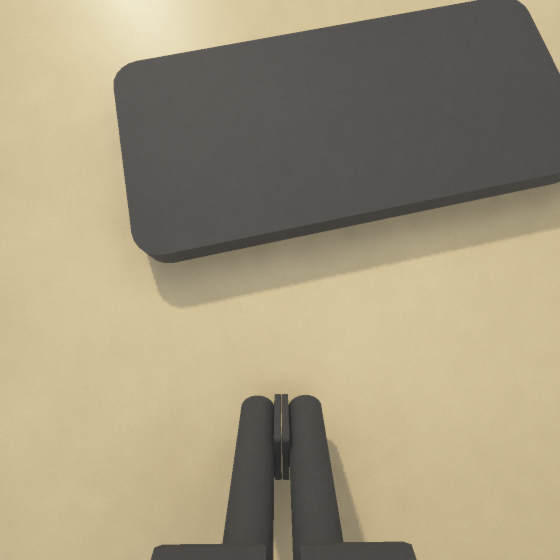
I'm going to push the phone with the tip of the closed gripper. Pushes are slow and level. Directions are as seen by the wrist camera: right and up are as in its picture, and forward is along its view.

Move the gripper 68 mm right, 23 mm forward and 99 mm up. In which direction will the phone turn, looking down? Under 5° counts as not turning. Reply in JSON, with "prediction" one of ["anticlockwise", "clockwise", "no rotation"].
{"prediction": "anticlockwise"}

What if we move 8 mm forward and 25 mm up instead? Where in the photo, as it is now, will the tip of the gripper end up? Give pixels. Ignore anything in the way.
(281, 326)
